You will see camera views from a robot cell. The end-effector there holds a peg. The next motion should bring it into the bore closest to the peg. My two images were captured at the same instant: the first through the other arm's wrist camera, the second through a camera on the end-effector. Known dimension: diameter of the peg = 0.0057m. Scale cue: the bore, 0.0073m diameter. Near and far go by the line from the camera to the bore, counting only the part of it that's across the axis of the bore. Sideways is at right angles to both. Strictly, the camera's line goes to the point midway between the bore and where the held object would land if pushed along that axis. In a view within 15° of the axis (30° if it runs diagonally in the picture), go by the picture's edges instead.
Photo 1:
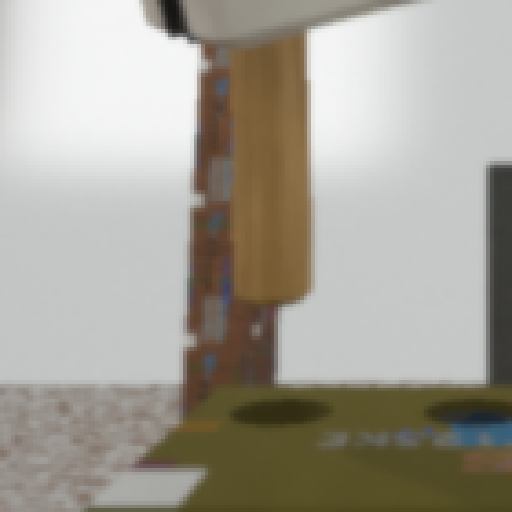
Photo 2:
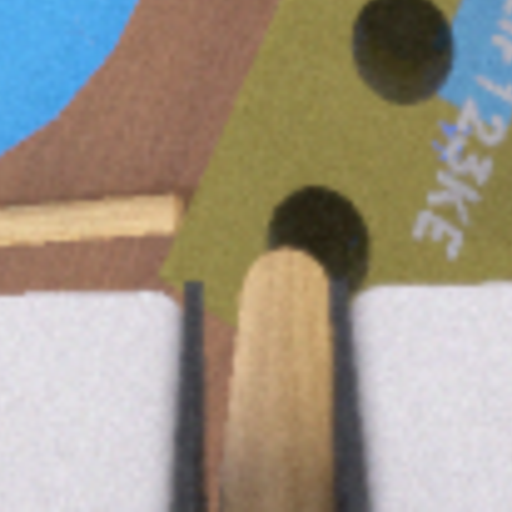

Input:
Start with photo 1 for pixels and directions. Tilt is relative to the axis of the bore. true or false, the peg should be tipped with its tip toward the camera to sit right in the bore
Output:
true
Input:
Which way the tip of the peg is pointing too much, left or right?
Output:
It points too much to the right.
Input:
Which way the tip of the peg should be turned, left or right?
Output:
It should be turned to the left.
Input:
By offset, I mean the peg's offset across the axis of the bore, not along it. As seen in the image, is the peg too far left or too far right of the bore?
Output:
Too far left
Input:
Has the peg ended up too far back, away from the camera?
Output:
Yes
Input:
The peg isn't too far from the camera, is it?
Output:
Yes, it is.
